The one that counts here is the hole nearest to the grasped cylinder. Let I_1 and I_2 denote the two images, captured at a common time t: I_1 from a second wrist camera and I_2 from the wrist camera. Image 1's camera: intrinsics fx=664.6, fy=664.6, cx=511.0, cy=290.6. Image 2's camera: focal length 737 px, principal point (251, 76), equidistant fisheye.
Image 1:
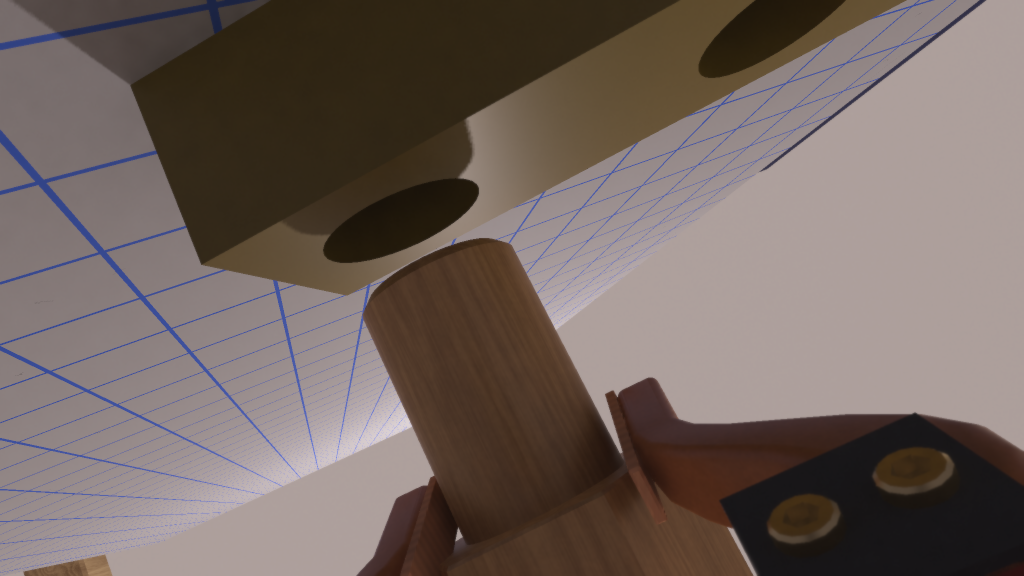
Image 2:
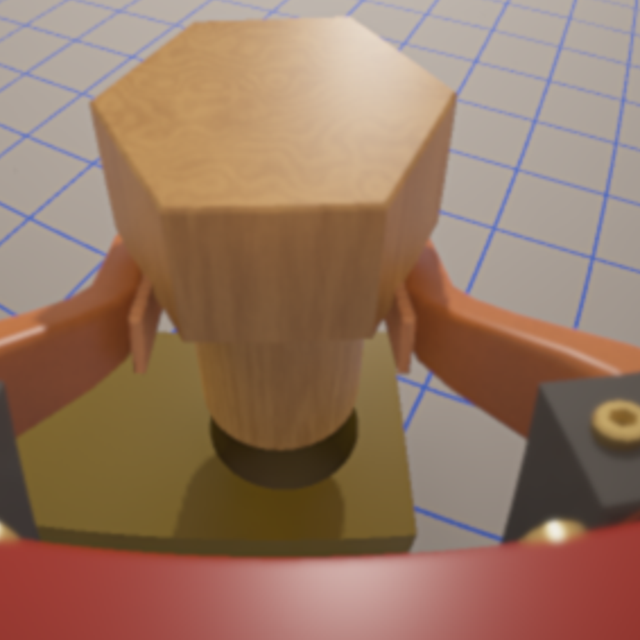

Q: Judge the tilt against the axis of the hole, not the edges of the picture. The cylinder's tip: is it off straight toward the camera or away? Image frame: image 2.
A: Away, by 2°.
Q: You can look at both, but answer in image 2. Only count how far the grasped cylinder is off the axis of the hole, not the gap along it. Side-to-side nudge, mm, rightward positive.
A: 1 mm
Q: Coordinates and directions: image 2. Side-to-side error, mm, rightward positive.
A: -1 mm
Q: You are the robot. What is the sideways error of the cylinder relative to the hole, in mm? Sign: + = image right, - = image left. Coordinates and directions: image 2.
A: -1 mm
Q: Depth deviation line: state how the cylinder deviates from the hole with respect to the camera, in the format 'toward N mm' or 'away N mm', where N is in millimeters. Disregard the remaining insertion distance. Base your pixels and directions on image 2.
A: away 2 mm
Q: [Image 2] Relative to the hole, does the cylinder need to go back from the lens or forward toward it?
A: Forward toward the lens, 2 mm.
